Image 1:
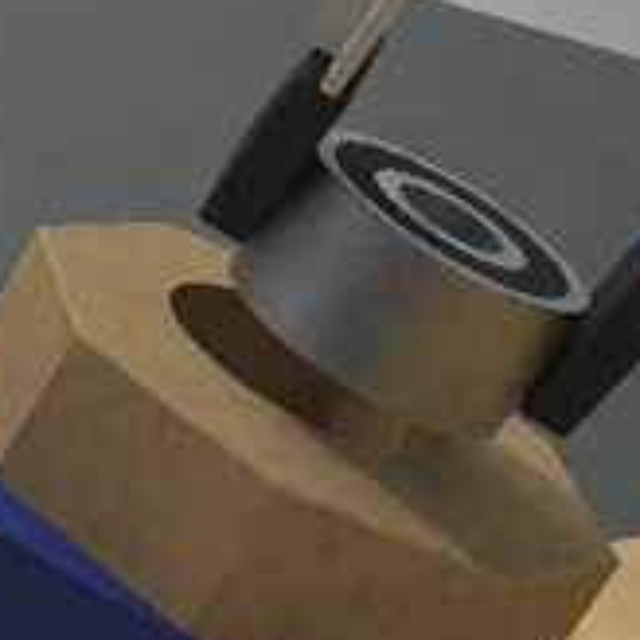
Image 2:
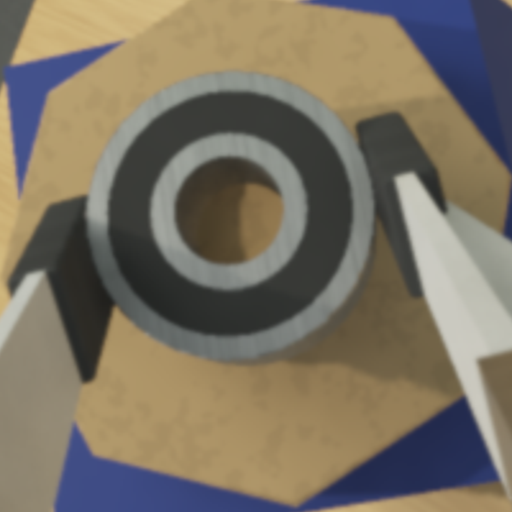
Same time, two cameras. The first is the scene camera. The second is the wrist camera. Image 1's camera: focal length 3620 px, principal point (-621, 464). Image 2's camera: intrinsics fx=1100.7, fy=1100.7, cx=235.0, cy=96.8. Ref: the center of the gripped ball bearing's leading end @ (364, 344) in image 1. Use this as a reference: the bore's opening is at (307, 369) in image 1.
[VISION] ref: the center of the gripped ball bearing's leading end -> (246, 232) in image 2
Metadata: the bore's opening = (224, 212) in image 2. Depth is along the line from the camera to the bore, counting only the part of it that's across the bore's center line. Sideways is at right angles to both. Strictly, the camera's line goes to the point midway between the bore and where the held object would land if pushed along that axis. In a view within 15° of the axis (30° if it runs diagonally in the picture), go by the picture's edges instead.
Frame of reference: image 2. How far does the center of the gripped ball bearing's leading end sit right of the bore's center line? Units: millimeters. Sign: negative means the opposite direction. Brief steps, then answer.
Leading end at (246, 232), bore at (224, 212)
Gap along the axis ≈ 8.6 mm
Pushed straight in, it lands at (254, 240)
Its miss has a component of 30.5 px right
Scale that way ≈ 5.85 px/mm
Offset = 30.5 / 5.85 = 5.2 mm
Final answer: 5.2
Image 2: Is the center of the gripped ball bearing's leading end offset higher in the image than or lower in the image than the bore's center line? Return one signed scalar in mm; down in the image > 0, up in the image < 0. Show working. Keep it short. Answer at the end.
Leading end at (246, 232), bore at (224, 212)
Gap along the axis ≈ 8.6 mm
Pushed straight in, it lands at (254, 240)
Its miss has a component of 28.3 px down in the image
Scale that way ≈ 5.9 px/mm
Offset = 28.3 / 5.9 = 4.8 mm
Final answer: 4.8
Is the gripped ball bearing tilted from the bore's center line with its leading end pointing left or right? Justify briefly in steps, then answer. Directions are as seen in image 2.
Leading end at (246, 232)
20 mm back along its center line: (228, 210)
If it were straight, that would be at (222, 211)
The difference has a component of 6.0 px right
At about 6.89 px/mm, that's 6.0 / 6.89 = 0.9 mm
Its tail end leans asin(0.9 / 20) = 3° that way, so its leading end points left
Final answer: Left
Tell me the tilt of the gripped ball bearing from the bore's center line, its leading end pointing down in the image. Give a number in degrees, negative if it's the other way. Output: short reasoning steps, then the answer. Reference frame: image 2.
Leading end at (246, 232)
20 mm back along its center line: (228, 210)
If it were straight, that would be at (222, 211)
The difference has a component of 0.6 px up in the image
At about 6.94 px/mm, that's 0.6 / 6.94 = 0.1 mm
Its tail end leans asin(0.1 / 20) = 0° that way
Final answer: 0
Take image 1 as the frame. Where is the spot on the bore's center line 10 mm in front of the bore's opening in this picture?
(345, 308)
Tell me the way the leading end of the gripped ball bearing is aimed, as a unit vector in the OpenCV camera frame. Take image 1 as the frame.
[-0.44, 0.78, 0.44]
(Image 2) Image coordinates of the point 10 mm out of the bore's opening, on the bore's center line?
(212, 202)
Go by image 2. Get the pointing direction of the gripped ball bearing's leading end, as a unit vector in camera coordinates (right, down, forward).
[0.13, 0.27, 0.95]
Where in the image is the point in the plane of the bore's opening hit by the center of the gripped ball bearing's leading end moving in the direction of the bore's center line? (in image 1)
(330, 396)
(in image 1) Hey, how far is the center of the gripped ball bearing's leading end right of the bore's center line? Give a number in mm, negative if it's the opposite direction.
4.5
